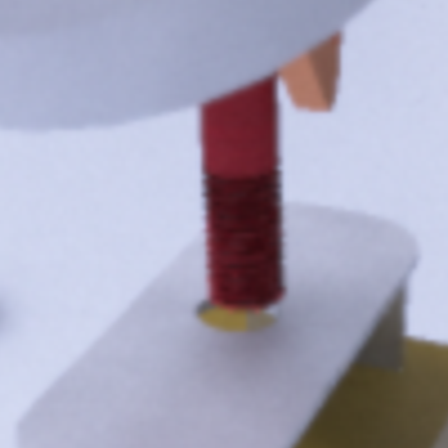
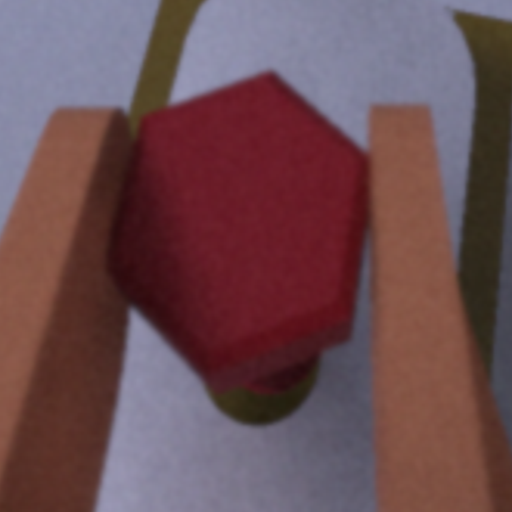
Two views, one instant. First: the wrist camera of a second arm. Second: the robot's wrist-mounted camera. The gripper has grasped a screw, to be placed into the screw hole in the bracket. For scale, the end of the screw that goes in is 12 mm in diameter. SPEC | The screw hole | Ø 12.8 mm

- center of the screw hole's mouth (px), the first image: (237, 312)
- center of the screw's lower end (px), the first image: (247, 296)
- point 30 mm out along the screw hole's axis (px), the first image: (243, 126)
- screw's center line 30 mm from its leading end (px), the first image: (238, 108)
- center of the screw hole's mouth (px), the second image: (259, 353)
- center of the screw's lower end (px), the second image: (270, 329)
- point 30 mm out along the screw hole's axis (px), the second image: (264, 291)
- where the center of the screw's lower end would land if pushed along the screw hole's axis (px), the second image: (270, 333)
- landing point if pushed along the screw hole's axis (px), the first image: (246, 307)

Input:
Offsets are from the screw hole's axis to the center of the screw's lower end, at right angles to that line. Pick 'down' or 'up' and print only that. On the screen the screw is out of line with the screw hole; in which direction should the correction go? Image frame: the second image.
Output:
down

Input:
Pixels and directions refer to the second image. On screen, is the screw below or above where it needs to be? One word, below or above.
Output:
above

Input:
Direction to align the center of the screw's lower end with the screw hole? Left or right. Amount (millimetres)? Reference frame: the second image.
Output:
left, 1.1 mm

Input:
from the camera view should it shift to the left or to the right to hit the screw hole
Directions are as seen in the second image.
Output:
to the left

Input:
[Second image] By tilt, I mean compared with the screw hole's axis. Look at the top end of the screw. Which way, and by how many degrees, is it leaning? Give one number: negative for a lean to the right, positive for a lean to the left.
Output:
+4°
